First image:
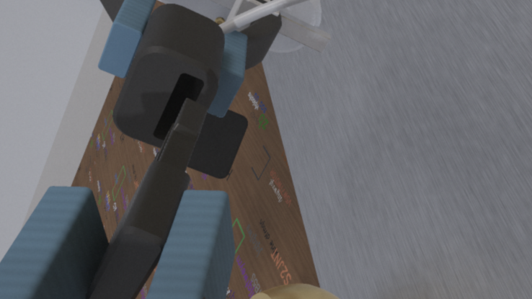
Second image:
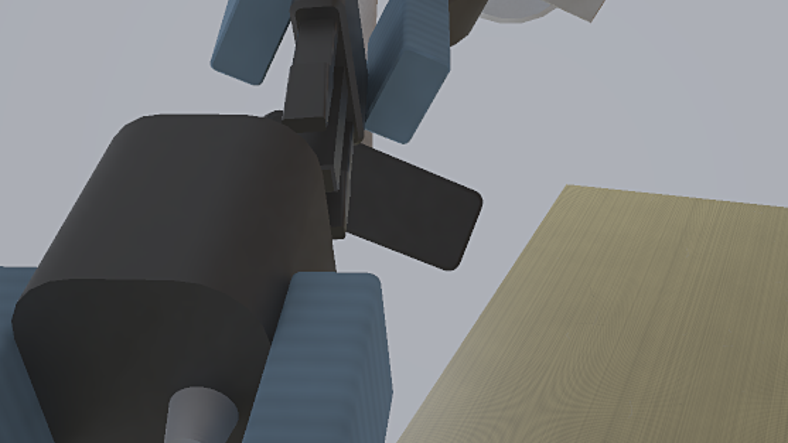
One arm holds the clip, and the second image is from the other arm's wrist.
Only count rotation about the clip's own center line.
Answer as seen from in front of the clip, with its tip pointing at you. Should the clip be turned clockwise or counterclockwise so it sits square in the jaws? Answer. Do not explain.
clockwise
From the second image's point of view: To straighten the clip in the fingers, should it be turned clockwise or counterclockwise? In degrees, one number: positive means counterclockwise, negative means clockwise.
-30.8
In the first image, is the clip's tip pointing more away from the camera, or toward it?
away
